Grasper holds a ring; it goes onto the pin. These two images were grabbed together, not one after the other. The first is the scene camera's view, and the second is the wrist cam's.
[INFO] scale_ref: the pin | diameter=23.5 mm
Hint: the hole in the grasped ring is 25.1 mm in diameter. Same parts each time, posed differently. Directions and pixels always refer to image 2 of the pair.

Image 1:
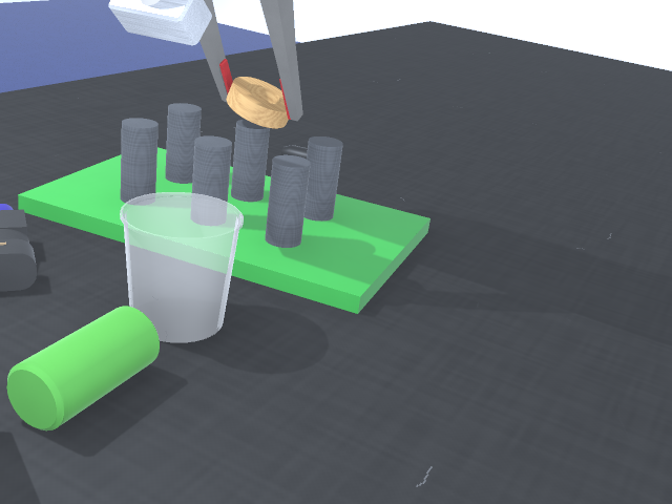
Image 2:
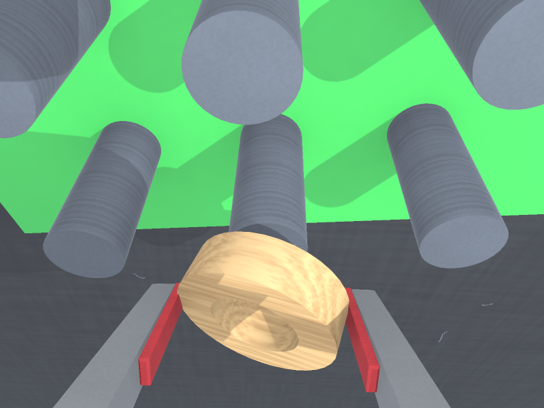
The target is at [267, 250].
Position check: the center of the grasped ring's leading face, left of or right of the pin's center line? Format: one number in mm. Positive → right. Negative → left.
1.5
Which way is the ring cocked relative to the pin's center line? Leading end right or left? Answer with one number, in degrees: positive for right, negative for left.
19
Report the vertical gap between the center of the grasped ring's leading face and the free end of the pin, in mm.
8.4

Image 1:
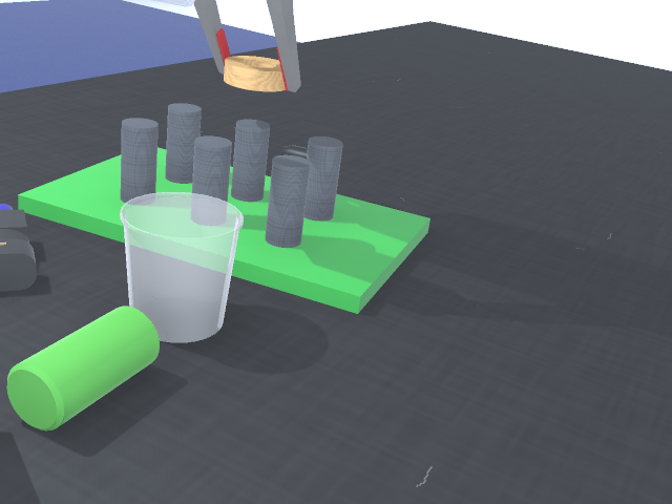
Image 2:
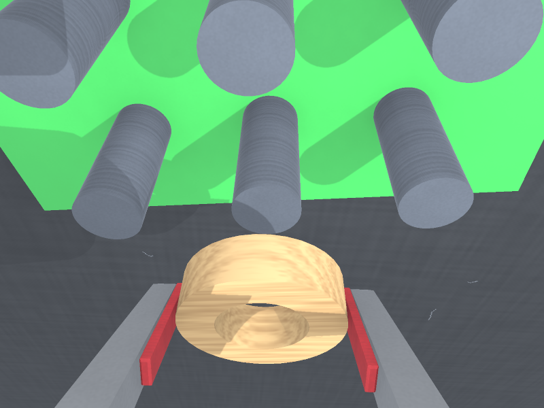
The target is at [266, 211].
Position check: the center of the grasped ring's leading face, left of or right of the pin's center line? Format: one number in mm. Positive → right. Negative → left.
0.0
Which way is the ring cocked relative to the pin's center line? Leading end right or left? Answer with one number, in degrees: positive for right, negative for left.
0
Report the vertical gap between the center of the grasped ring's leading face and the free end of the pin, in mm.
28.8

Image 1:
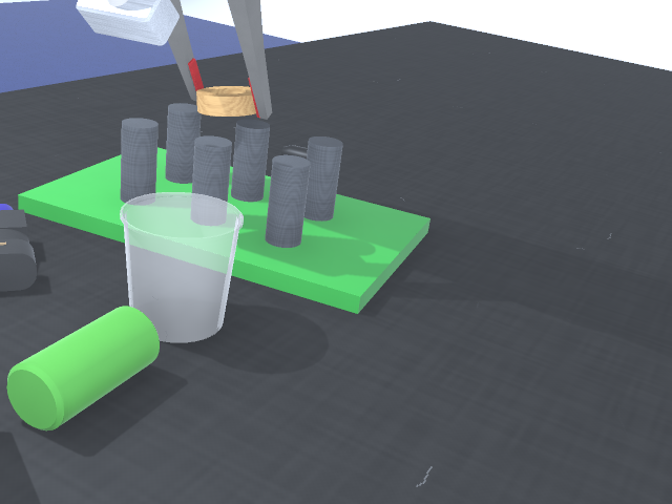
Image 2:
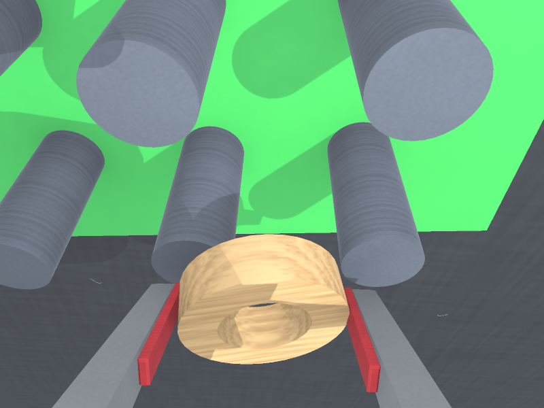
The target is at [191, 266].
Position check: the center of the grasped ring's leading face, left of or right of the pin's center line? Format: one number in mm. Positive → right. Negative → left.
20.3
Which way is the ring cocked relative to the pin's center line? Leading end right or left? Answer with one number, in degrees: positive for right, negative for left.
-8
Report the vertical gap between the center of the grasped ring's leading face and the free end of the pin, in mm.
4.9

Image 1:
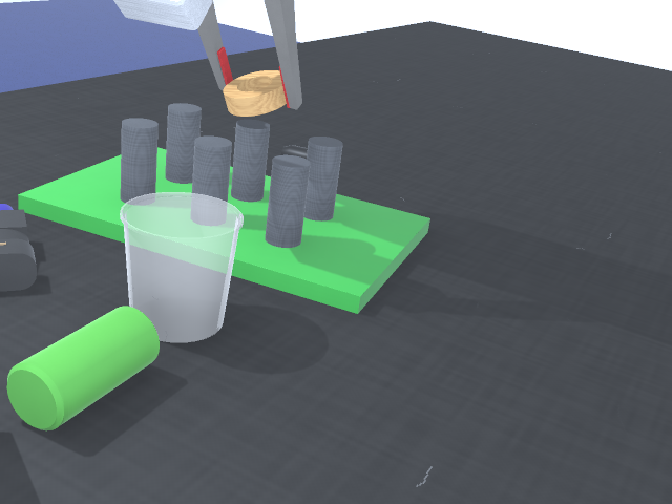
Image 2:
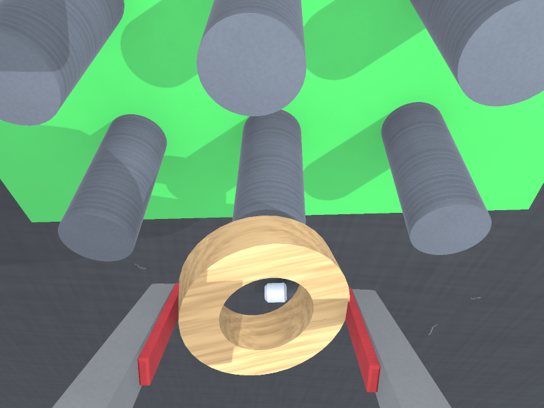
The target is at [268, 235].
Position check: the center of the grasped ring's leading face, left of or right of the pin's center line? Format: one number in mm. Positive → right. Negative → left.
-2.4
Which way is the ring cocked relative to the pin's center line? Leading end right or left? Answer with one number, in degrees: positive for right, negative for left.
-11
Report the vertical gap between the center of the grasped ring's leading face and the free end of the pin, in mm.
15.9

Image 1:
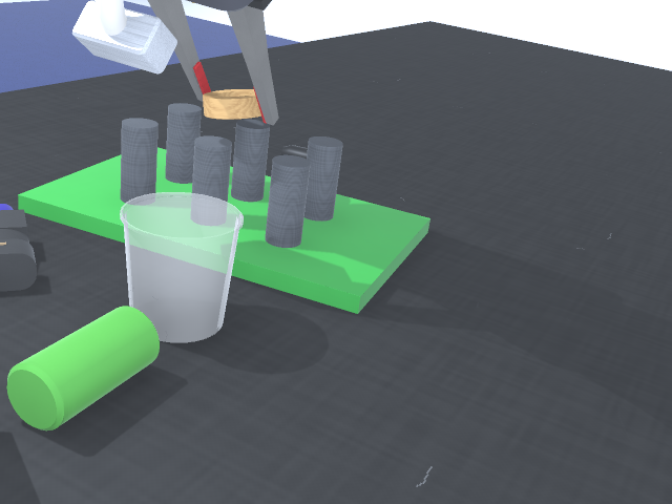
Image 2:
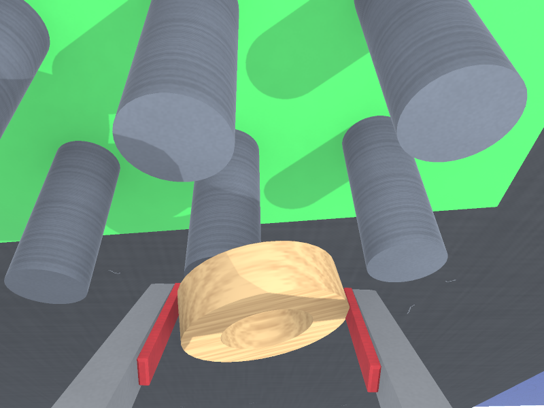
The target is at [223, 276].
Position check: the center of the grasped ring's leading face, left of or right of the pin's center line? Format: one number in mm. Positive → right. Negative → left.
10.3
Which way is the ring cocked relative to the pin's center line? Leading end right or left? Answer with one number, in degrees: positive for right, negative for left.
-10
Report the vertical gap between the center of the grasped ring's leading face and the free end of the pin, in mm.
6.0

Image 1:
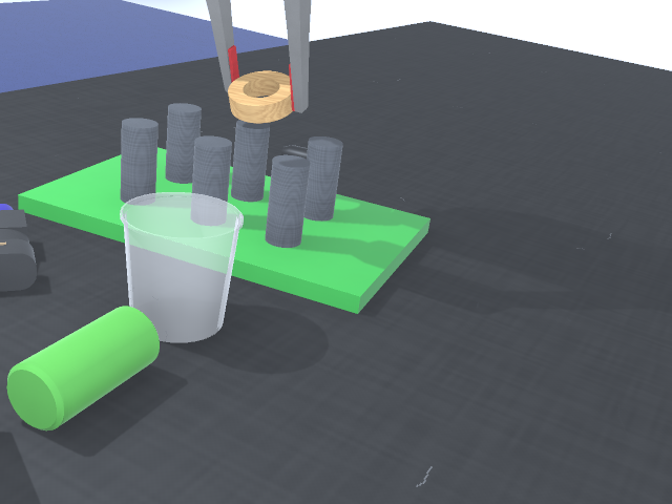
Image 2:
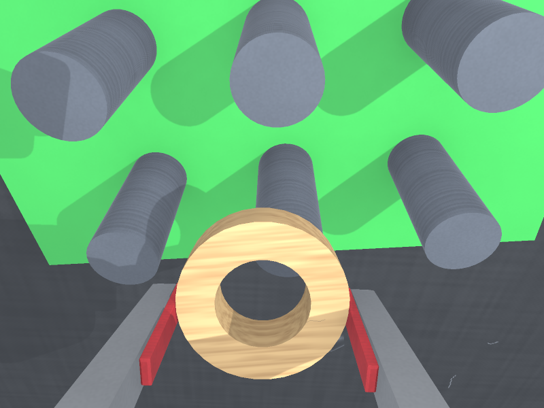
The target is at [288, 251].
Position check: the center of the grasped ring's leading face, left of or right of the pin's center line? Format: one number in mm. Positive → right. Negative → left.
-8.0
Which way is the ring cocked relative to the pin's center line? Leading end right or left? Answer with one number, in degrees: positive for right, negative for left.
-2
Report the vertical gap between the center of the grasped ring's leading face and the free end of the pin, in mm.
15.5
